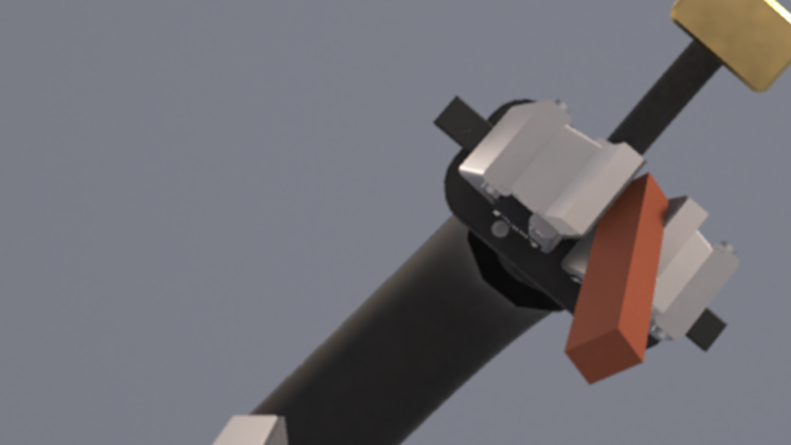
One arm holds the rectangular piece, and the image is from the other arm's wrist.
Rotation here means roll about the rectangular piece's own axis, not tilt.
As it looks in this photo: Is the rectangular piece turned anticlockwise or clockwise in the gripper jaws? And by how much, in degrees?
20° clockwise

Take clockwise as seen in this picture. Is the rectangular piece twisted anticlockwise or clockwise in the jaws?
Clockwise

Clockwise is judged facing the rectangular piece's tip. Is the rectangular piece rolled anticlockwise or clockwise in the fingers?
Clockwise
